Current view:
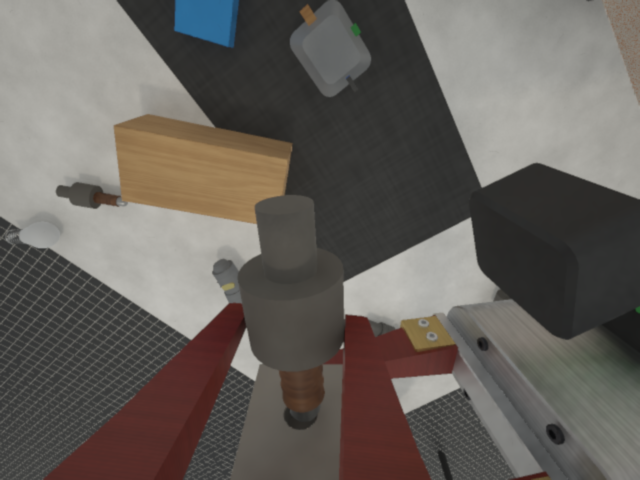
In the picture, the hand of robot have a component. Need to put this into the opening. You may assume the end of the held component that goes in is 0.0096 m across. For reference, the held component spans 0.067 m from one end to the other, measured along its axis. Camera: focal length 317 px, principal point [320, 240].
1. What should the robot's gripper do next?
Tilt the component's back end 2.2° toward the viewer, pivoting on its tip. Move the component 1.4 mm to the left. Then push it straight in.
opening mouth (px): [300, 413]
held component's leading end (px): [305, 410]
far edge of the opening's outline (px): [299, 398]
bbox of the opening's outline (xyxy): [284, 398, 317, 429]
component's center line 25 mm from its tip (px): [299, 349]
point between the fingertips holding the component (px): [297, 314]
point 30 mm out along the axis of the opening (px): [294, 340]
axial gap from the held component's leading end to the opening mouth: 0.3 mm
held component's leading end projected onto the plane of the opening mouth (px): [305, 410]
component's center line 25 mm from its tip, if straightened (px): [300, 351]
